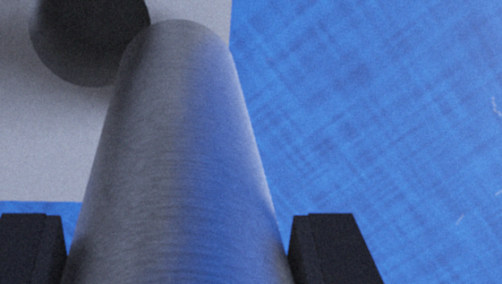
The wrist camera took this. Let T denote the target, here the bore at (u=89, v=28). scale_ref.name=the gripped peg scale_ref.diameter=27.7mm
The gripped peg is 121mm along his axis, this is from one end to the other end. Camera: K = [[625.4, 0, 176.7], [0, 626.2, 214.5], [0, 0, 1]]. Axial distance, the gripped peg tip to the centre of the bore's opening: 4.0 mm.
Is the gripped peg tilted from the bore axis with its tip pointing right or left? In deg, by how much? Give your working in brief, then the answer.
Tip at (177, 76)
50 mm back along its center line: (177, 167)
If it were straight, that would be at (183, 167)
The difference has a component of 5.9 px left
At about 5.88 px/mm, that's 5.9 / 5.88 = 1.0 mm
Its rear end leans asin(1.0 / 50) = 1° that way, so its tip points right
=> 1° right
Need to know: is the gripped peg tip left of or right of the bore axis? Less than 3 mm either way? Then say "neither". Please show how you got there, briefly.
Tip at (177, 76), bore at (89, 28)
Gap along the axis ≈ 4.0 mm
Pushed straight in, it lands at (176, 71)
Its miss has a component of 92.1 px right
Scale that way ≈ 4.2 px/mm
Offset = 92.1 / 4.2 = 21.9 mm
=> right
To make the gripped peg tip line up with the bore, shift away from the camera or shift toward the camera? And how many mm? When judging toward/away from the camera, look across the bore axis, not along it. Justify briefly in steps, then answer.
Tip at (177, 76), bore at (89, 28)
Gap along the axis ≈ 4.0 mm
Pushed straight in, it lands at (176, 71)
Its miss has a component of 27.6 px away from the camera
Scale that way ≈ 4.15 px/mm
Offset = 27.6 / 4.15 = 6.7 mm
=> 6.7 mm toward
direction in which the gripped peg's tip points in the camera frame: [0.00, -0.50, 0.87]
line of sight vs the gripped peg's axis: 18°
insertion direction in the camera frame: [-0.02, -0.50, 0.87]
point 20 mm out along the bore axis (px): (80, 51)
